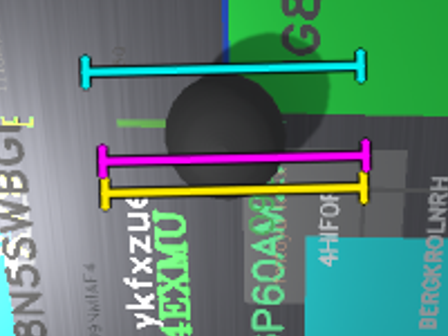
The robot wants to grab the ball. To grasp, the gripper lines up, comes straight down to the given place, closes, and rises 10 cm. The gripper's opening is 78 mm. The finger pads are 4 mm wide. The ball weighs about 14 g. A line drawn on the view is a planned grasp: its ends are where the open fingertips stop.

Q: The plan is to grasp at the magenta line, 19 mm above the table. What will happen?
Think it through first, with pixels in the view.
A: Open fingertips: [102, 161] and [365, 155]
Way in: clear.
The fingers overlap it by 16 mm from their tips.
Width at the pads: 33 mm
Once gripped, the pads press on it about 15° from head-on.
Weight: about 14 g
Center of mass: [225, 137], 6 mm horizontally from the middle of where it's gripped
The pads can hold that.
Answer: It's held firmly, and lifts cleanly.
